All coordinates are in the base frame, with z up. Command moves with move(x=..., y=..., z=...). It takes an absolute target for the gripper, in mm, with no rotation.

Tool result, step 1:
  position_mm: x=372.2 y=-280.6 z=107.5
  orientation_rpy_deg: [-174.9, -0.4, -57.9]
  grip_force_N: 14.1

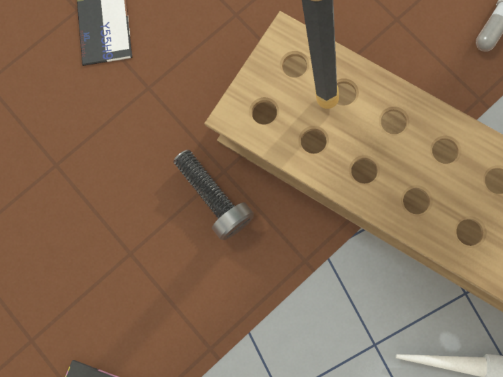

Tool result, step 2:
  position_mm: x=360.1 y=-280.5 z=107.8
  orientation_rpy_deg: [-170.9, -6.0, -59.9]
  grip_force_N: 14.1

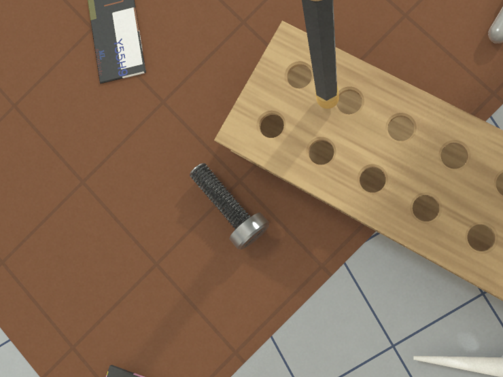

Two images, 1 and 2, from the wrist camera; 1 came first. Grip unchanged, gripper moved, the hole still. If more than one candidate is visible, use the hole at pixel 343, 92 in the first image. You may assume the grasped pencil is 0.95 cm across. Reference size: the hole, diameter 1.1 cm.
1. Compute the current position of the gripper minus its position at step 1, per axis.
x=-12.1 y=0.1 z=0.3

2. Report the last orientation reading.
[-170.9, -6.0, -59.9]
